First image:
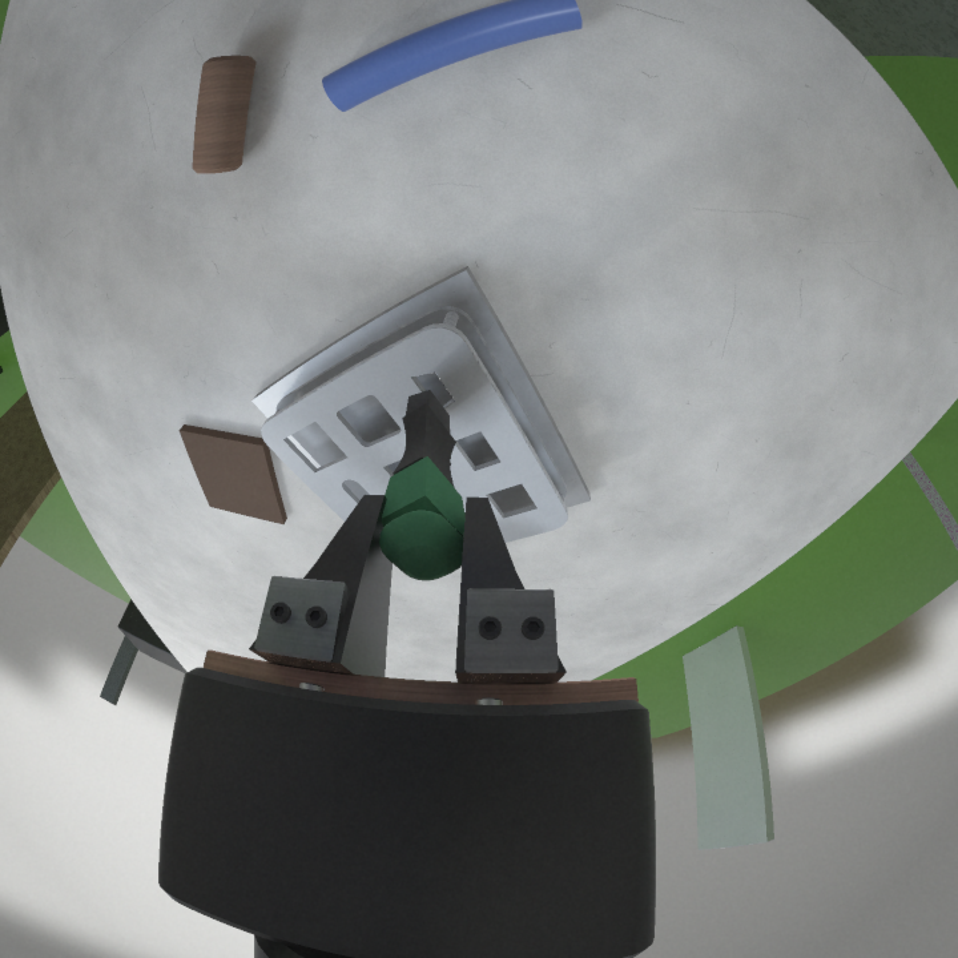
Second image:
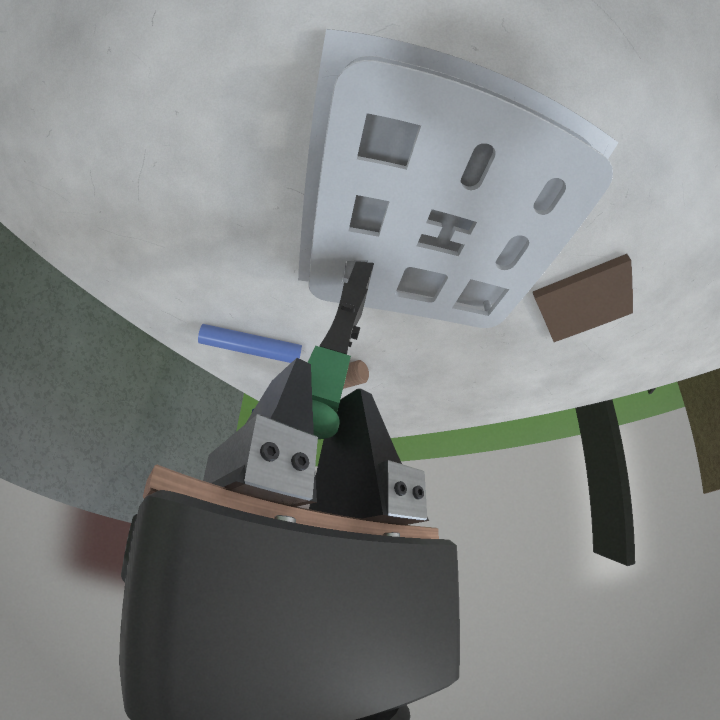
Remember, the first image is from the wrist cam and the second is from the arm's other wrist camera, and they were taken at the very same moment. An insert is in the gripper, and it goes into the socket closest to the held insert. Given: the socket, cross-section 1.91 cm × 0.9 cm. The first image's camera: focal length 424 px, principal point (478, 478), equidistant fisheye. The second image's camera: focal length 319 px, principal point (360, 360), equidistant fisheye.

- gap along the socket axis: 3.2 mm
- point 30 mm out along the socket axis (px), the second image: (349, 321)
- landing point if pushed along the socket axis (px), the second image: (362, 268)
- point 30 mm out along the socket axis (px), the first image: (419, 439)

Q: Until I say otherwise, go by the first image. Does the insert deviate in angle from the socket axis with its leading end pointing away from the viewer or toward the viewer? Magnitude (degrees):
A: 9° away

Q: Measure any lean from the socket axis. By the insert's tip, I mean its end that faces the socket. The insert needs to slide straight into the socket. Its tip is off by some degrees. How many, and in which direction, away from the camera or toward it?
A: 9 degrees, away from the camera.
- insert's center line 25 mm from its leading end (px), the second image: (348, 312)
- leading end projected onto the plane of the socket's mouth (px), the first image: (432, 402)

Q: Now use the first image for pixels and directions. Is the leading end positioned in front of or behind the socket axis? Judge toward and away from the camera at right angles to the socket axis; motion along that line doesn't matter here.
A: behind

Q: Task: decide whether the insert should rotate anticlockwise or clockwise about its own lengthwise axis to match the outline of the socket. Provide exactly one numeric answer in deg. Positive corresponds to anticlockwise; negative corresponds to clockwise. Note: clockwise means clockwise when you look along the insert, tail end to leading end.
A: -2

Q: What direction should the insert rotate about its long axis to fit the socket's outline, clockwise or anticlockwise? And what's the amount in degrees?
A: 2° clockwise
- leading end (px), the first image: (431, 407)
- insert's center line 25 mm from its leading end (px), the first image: (429, 441)

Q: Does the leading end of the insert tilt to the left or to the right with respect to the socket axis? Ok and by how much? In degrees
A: 6° left
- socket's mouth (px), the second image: (353, 273)
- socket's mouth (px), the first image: (434, 391)
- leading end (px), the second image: (362, 273)
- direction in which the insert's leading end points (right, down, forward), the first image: [-0.07, -0.61, 0.79]

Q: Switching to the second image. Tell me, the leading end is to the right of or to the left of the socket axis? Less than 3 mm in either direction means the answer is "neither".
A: right
